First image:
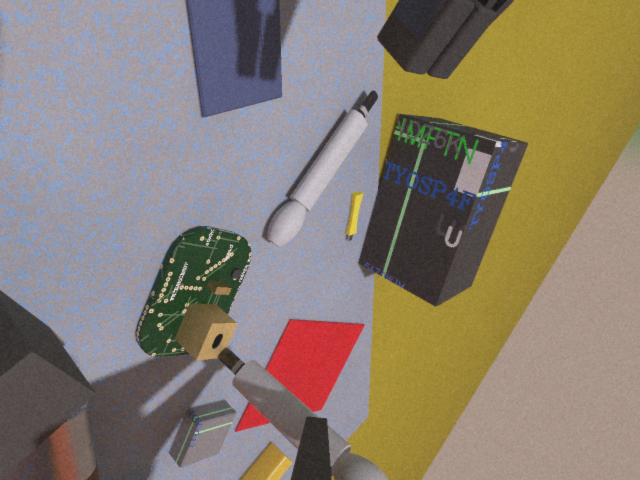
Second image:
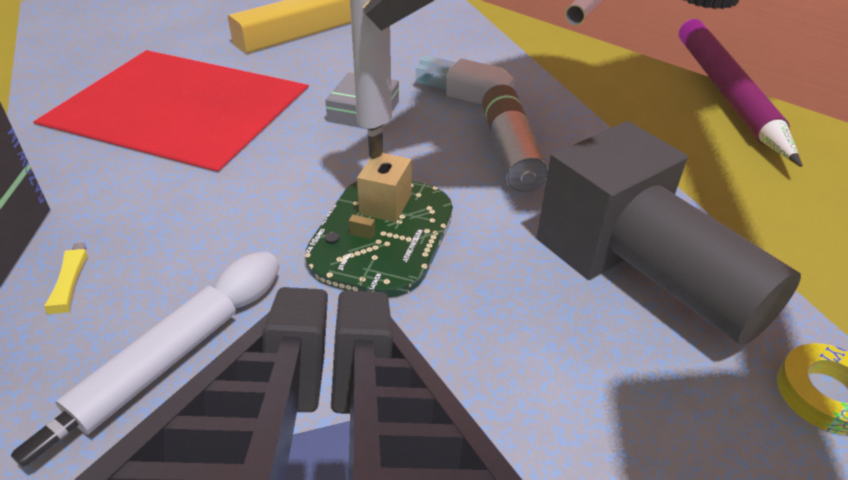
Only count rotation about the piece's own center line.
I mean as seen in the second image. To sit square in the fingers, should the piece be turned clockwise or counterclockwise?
clockwise
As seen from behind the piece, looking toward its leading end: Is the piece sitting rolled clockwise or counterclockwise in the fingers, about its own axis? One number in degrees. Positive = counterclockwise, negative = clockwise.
30
